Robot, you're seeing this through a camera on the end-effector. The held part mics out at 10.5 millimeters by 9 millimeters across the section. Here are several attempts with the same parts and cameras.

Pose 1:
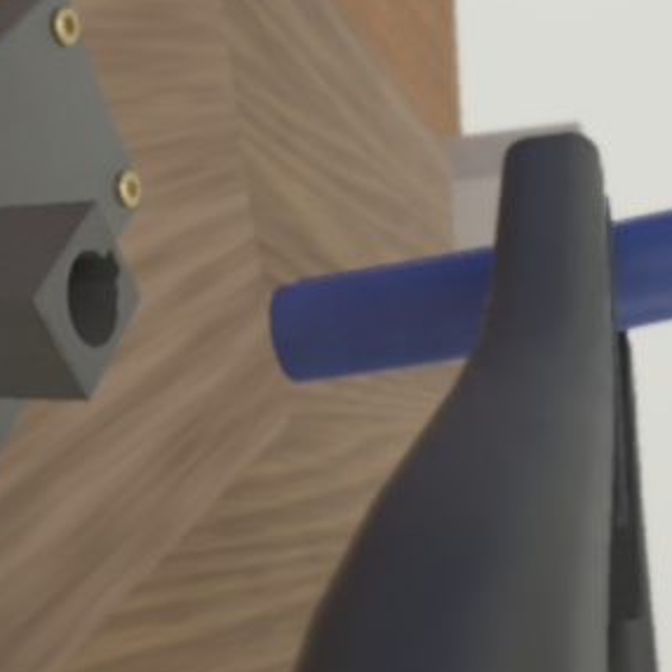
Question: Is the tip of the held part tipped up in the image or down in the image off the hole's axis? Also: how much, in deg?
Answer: Down, 5 degrees

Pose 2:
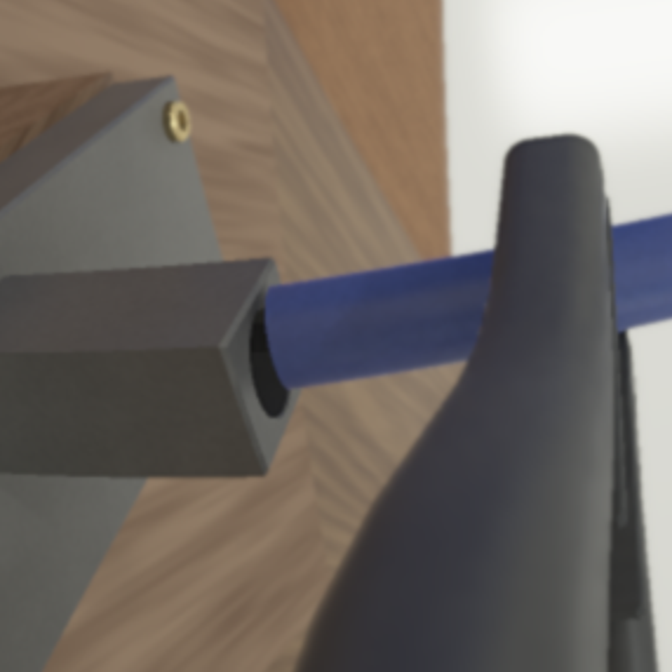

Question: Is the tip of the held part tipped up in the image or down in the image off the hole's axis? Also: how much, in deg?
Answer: Down, 4 degrees

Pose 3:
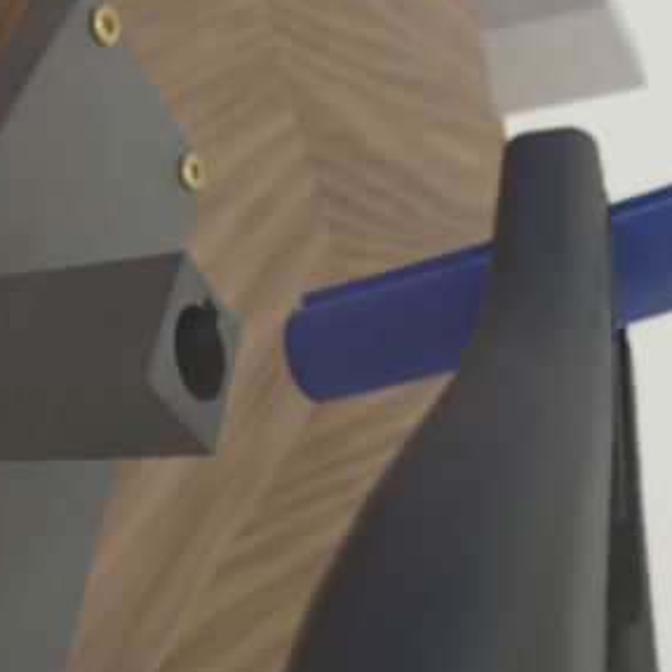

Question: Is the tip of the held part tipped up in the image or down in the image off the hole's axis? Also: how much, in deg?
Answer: Down, 6 degrees

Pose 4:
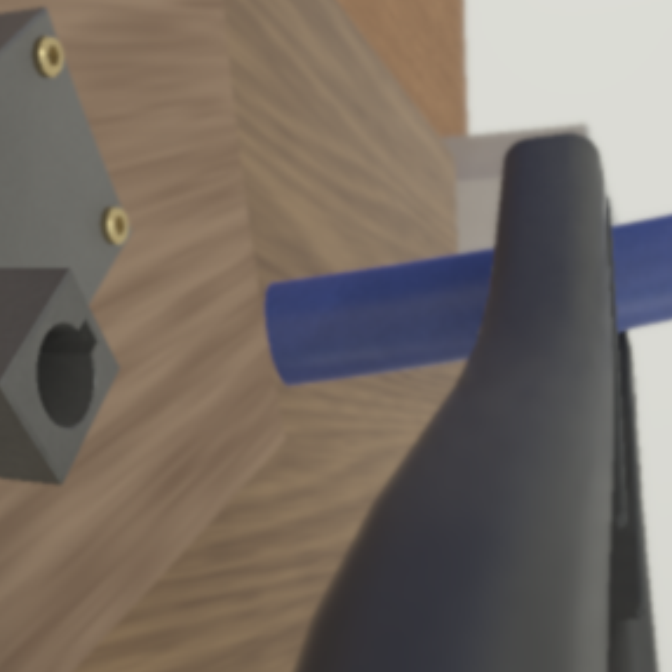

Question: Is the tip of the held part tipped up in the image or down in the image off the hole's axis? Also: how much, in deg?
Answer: Down, 6 degrees

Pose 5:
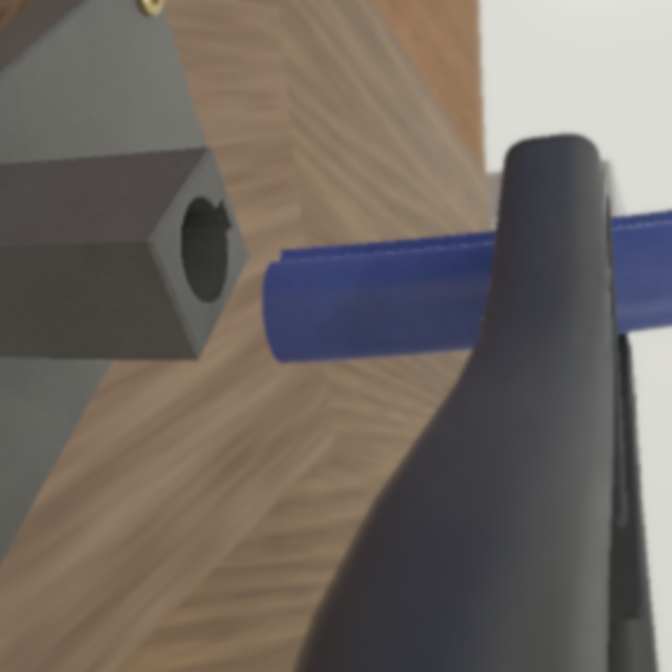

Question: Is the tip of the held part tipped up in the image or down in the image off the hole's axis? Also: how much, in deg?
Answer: Down, 1 degree

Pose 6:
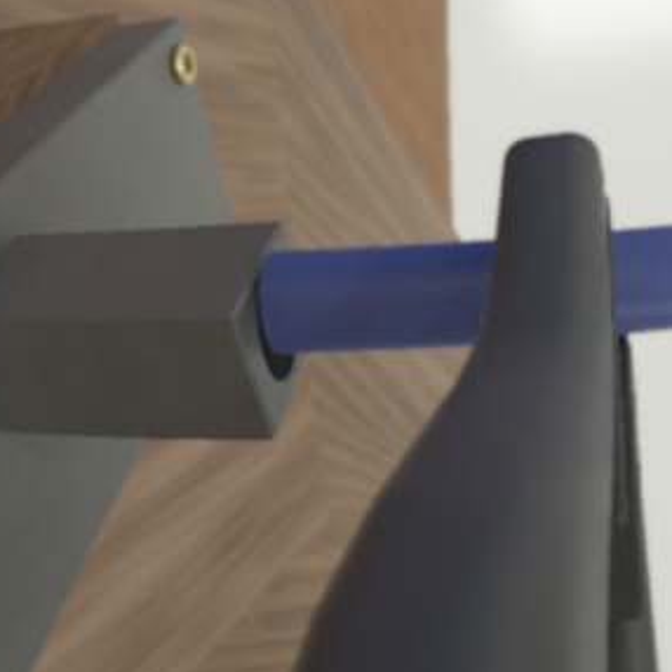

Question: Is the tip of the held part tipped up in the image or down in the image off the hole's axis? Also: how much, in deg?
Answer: Up, 1 degree

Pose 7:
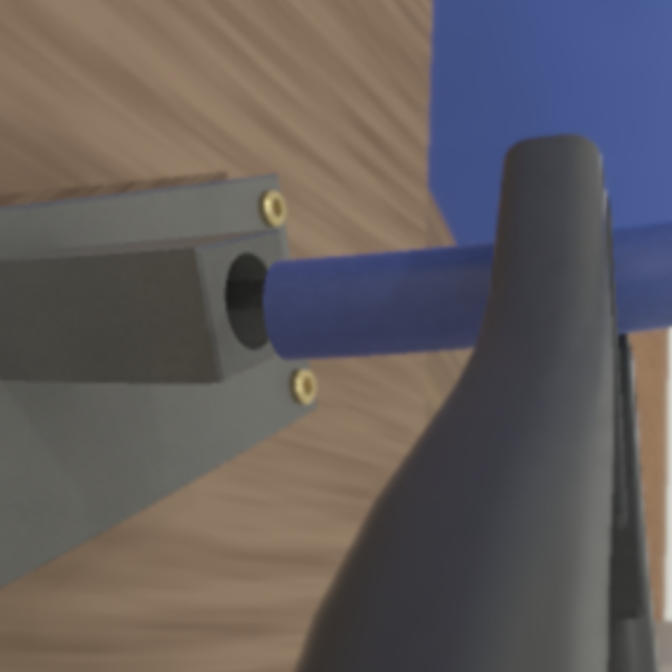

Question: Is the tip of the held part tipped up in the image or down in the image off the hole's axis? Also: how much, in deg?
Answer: 0 degrees
